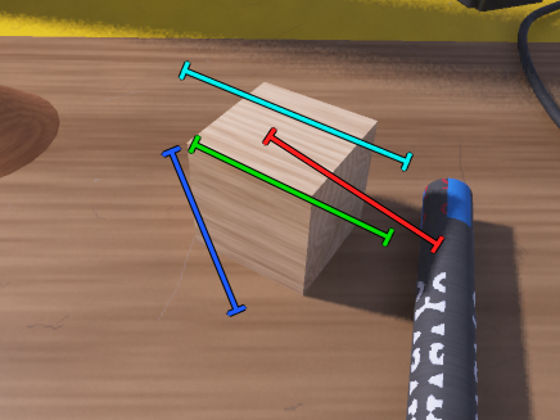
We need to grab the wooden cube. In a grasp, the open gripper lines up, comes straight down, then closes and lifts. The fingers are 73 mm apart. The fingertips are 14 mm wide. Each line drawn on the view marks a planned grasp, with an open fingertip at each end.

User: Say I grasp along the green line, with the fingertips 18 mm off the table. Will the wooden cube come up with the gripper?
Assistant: Yes.
